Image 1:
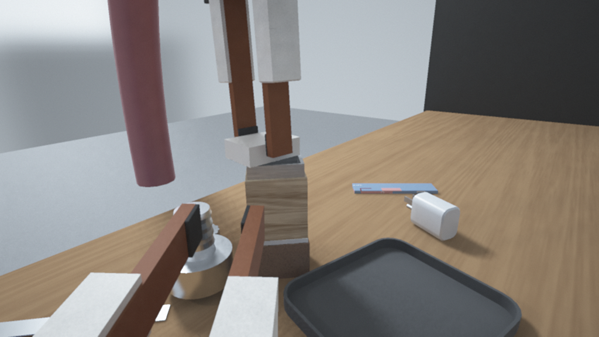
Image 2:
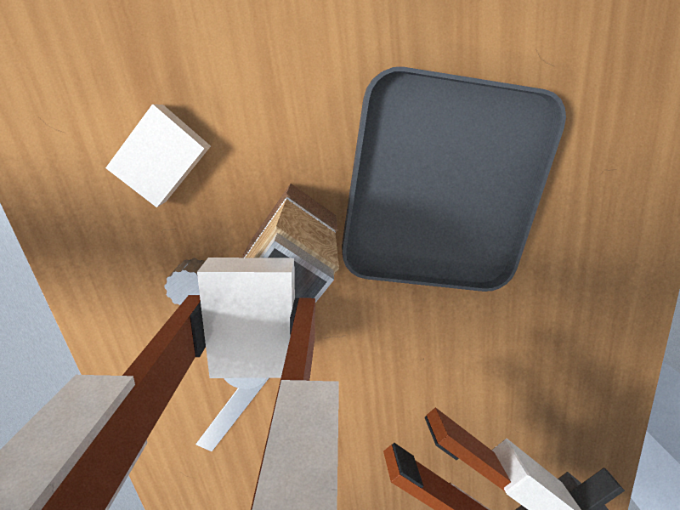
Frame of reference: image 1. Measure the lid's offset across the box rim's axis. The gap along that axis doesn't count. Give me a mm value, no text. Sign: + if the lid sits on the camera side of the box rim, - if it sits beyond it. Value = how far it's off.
-5
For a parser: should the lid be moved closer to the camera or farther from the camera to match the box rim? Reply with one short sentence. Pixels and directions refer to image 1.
It should be moved closer to the camera.
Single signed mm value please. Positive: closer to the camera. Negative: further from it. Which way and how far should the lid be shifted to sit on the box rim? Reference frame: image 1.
5
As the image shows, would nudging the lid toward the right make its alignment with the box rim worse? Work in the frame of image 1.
No
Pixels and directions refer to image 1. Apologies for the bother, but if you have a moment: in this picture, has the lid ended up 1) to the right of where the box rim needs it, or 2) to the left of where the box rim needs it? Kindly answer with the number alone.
2
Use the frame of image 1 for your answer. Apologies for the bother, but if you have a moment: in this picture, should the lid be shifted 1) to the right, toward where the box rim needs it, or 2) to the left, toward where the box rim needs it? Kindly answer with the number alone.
1
